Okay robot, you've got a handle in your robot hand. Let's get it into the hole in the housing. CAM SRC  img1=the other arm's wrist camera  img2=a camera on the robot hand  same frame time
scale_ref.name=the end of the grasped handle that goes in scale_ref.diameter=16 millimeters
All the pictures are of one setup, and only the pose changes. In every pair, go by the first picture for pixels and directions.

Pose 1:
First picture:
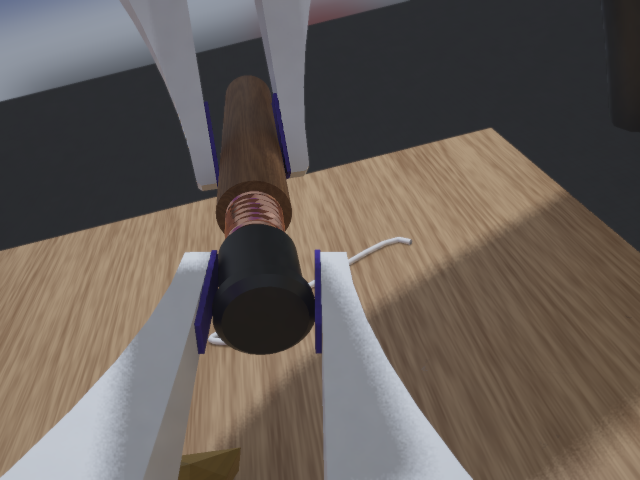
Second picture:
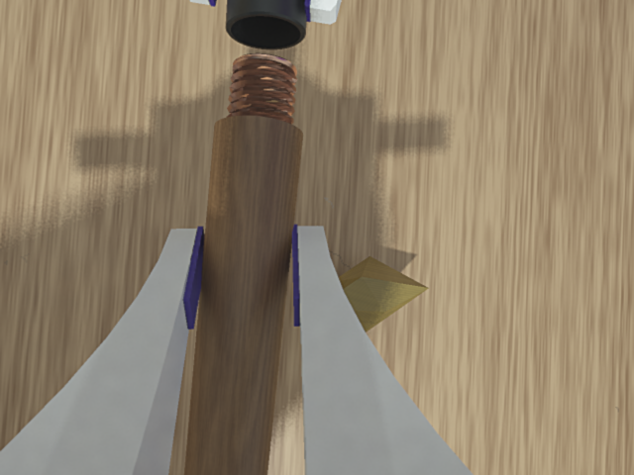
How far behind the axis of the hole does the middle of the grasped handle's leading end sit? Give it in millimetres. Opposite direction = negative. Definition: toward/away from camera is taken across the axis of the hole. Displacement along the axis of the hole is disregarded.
2.1
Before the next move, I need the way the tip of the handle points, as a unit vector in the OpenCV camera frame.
[0.11, 0.56, -0.82]

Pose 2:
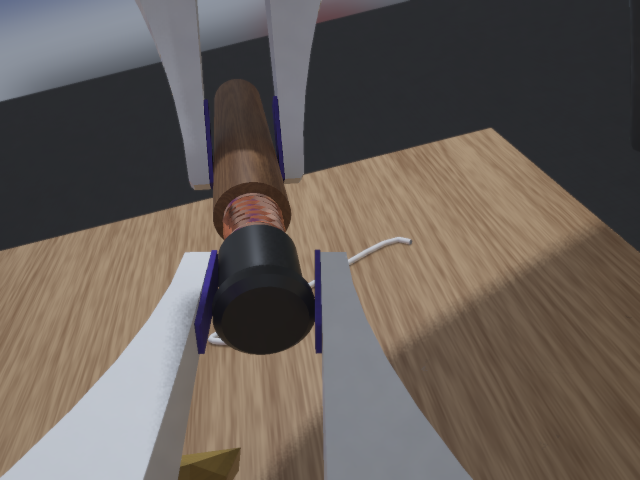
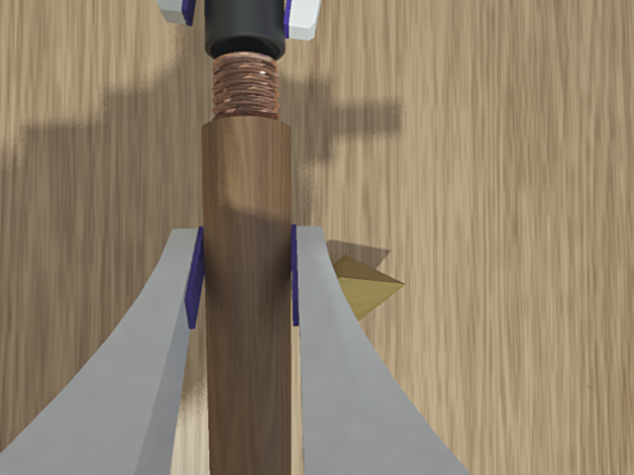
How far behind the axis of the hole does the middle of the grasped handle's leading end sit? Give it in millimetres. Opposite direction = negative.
0.0
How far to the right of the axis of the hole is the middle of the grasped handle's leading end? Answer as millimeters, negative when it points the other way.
0.0
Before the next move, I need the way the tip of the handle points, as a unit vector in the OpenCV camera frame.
[0.16, 0.54, -0.83]

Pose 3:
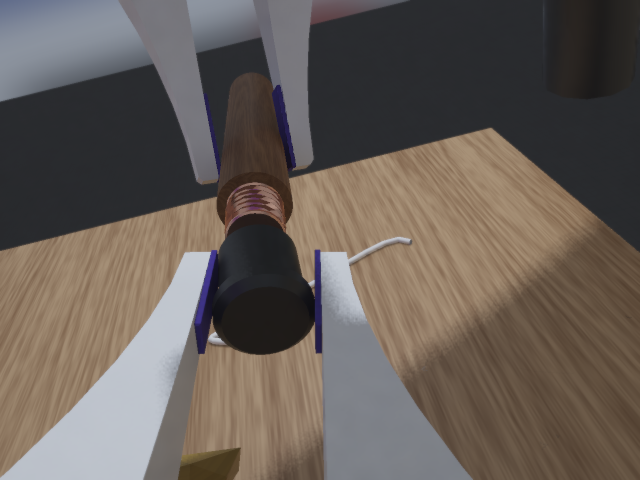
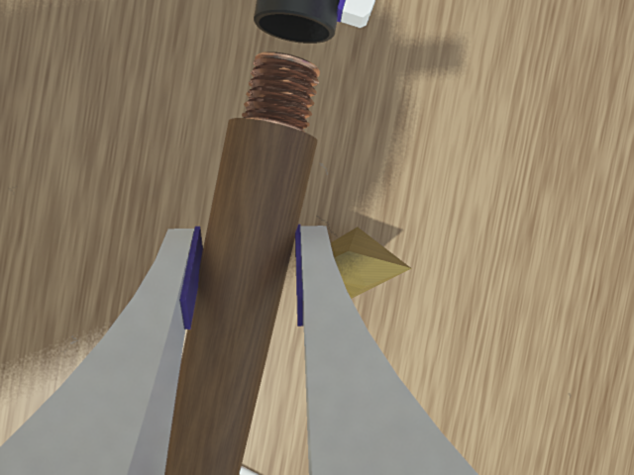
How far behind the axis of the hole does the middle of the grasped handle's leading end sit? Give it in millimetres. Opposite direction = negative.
-0.2
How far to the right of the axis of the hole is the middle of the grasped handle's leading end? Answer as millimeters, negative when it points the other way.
0.2
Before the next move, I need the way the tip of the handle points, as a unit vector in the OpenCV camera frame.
[0.10, 0.55, -0.83]

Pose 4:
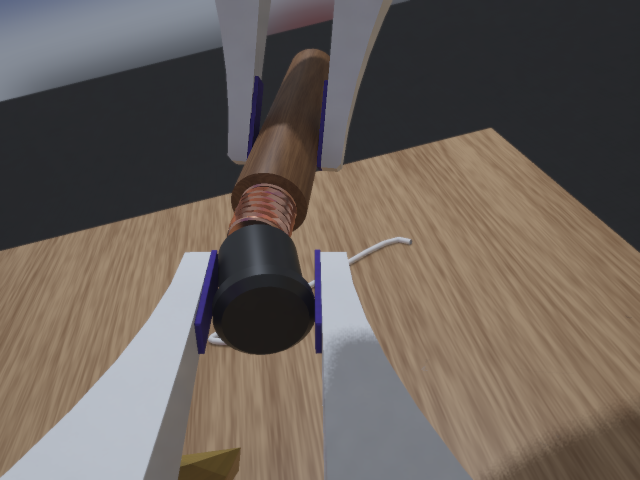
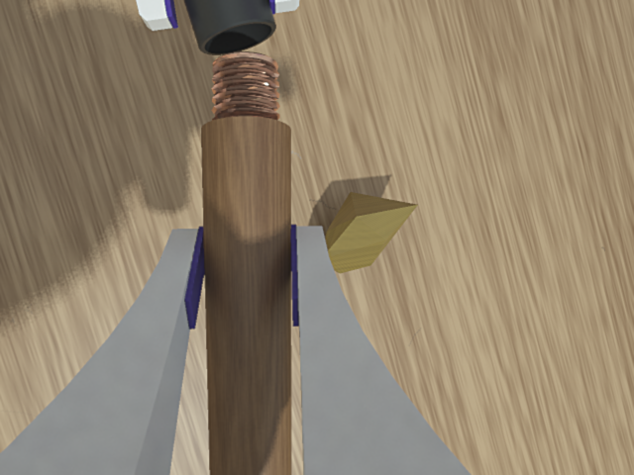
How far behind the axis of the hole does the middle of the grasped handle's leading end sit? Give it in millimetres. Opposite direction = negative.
0.0
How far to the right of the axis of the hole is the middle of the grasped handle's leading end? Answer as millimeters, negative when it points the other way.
0.2
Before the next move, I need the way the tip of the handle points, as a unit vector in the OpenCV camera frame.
[-0.13, 0.63, -0.77]

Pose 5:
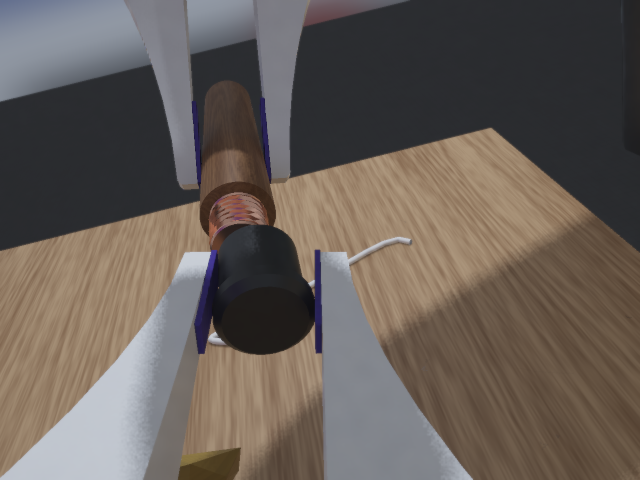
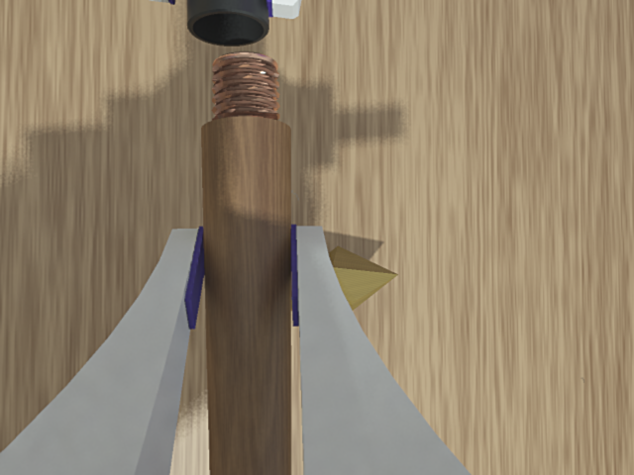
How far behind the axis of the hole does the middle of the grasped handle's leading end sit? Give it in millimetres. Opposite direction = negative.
1.8
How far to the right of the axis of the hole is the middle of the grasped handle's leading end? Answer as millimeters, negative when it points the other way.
-3.8
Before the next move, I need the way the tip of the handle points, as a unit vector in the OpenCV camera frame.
[0.16, 0.54, -0.83]

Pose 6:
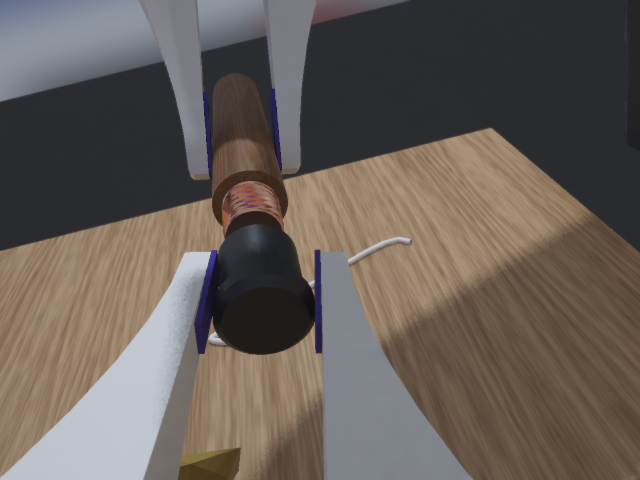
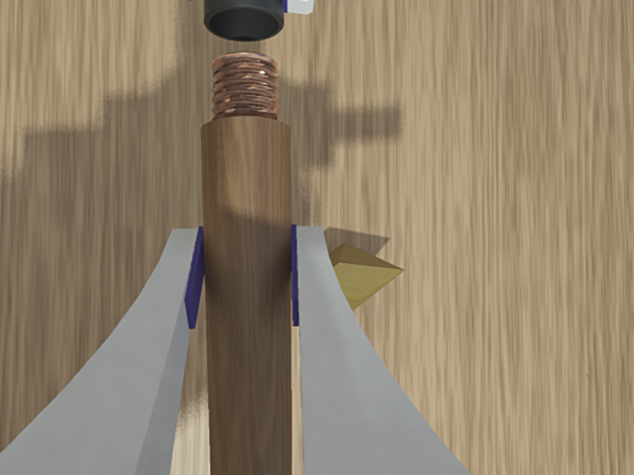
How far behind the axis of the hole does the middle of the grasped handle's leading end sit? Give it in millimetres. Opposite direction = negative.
-0.1
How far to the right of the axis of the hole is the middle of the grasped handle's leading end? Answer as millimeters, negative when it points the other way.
-0.1
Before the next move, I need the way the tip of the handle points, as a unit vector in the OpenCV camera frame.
[0.16, 0.54, -0.83]
